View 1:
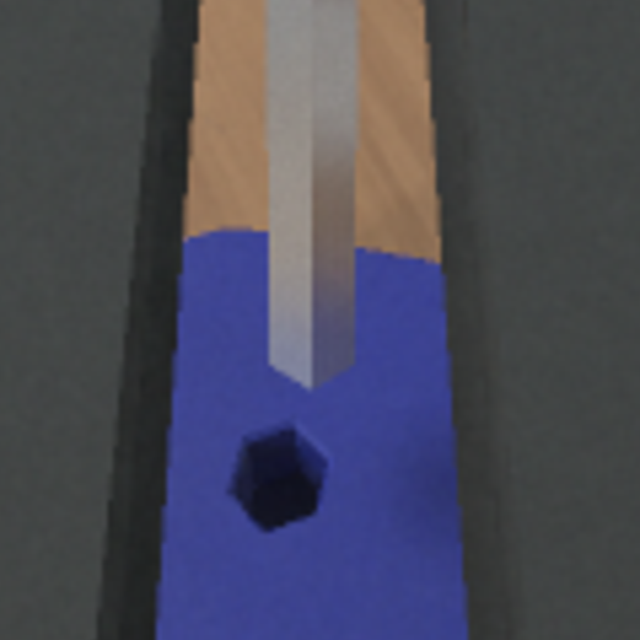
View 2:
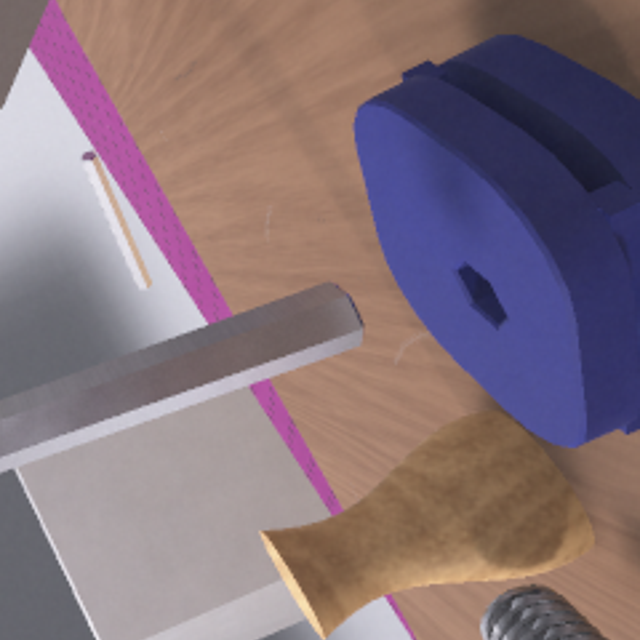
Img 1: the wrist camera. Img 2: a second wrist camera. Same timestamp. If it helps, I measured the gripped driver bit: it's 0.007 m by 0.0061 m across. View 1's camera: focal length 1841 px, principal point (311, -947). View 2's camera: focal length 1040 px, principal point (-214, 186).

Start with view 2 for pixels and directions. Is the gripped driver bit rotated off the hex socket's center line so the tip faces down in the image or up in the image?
down
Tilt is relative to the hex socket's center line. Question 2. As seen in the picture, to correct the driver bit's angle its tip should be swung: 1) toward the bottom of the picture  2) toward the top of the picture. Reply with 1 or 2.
2
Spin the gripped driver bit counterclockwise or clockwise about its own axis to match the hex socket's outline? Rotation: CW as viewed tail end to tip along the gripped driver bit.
clockwise
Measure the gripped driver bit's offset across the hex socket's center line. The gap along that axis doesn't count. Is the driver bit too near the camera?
Yes
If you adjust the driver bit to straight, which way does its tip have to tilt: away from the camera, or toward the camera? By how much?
Toward the camera, 3 degrees
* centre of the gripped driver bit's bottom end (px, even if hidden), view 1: (311, 345)
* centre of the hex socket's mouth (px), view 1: (280, 474)
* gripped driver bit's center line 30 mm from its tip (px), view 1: (311, 29)
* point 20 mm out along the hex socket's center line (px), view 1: (248, 287)
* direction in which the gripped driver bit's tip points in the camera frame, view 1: [0.00, 0.94, 0.33]
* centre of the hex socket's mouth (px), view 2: (479, 294)
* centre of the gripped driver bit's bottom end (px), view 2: (349, 311)
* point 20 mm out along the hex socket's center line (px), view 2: (290, 382)
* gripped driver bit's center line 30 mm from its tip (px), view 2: (67, 412)
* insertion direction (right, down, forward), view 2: [0.87, -0.47, -0.14]
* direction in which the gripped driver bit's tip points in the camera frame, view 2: [0.92, -0.37, -0.13]
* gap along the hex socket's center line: 11.6 mm
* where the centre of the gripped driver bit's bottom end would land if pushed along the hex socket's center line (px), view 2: (459, 259)
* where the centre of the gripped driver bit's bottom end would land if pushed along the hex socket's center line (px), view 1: (328, 451)
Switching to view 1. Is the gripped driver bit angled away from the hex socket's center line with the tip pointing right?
no
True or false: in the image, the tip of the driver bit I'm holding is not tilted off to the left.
False
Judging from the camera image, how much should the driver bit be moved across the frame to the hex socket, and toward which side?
3.8 mm toward the left
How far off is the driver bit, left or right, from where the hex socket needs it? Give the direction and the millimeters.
3.8 mm right
